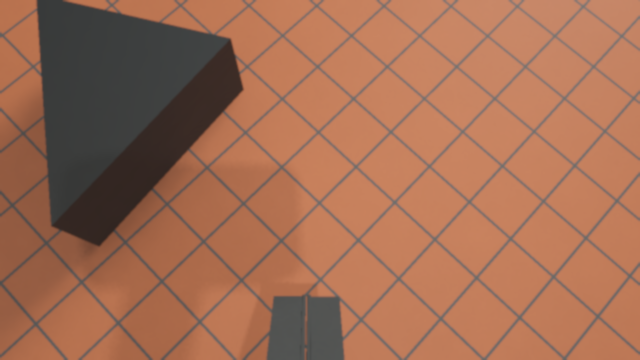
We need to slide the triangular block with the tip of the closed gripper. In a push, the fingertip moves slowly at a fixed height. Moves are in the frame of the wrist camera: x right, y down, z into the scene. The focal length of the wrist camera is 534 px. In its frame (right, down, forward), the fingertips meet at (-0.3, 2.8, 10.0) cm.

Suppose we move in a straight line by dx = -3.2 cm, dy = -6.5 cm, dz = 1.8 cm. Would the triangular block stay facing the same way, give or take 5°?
No
